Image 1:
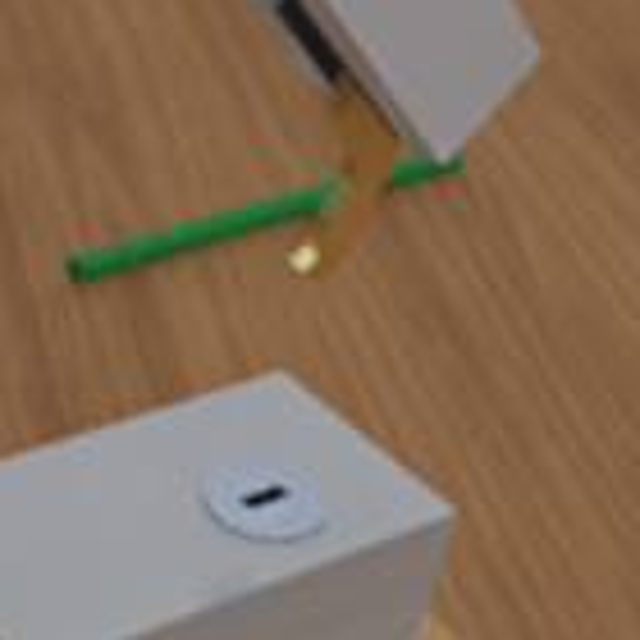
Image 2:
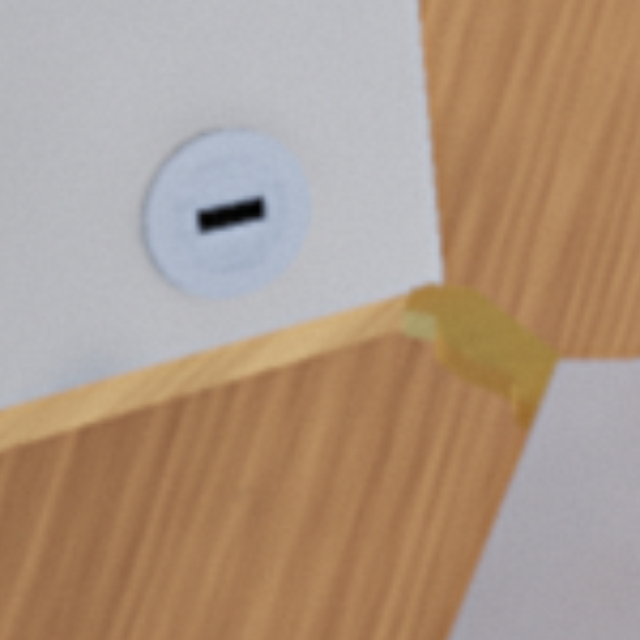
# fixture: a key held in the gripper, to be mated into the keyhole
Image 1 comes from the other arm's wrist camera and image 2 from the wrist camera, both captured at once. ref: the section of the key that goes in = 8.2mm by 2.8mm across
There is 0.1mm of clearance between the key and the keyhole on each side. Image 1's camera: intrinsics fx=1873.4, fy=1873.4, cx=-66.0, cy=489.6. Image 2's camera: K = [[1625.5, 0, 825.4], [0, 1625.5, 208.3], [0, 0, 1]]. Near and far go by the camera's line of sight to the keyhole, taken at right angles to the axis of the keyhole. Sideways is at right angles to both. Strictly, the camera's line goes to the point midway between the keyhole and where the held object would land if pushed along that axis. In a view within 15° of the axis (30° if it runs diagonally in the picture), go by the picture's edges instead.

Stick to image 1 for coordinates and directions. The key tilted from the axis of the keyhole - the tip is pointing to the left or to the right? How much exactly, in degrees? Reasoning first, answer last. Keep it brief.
Tip at (309, 275)
20 mm back along its center line: (361, 172)
If it were straight, that would be at (336, 153)
The difference has a component of 28.4 px to the right
At about 7.25 px/mm, that's 28.4 / 7.25 = 3.9 mm
Its back end leans asin(3.9 / 20) = 11° that way, so its tip points to the left
Final answer: 11° left

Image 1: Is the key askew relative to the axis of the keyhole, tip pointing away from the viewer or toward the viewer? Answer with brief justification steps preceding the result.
If it were straight, the key would be seen about 60° from end-on
It's seen about 52° from end-on
Its back end leans 60 - 52 = 8° toward the viewer, so its tip points away from the viewer
Final answer: Away

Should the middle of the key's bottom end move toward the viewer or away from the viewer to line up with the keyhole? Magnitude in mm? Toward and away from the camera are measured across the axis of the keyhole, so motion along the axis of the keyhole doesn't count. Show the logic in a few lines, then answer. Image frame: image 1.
Image 1: tip at (309, 275), keyhole at (264, 497)
Image 2: tip at (420, 297), keyhole at (231, 214)
Let g be the gap along the axis, d the offset away from image 1's camera, and s the offset to the right in image 1
s ≈ -0.8 mm
In image 1 it looks 33.4 mm out along the axis: 0.8 g + 0.6 d = 33.4
In image 2 it looks 0.2 mm across the axis (down is positive): -0.98 d + 0.21 s = 0.2
Solving: g = 42.0 mm, d = -0.4 mm
Final answer: 0.4 mm away
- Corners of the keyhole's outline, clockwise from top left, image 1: (238, 499), (278, 485), (290, 495), (250, 510)
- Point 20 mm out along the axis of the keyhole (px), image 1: (287, 396)
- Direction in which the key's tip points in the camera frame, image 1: [-0.21, 0.63, 0.75]
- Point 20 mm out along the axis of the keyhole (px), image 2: (317, 251)
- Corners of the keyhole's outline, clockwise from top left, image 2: (195, 210), (264, 194), (267, 219), (198, 235)
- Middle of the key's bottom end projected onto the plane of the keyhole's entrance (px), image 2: (224, 213)
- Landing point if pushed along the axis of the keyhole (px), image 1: (259, 497)
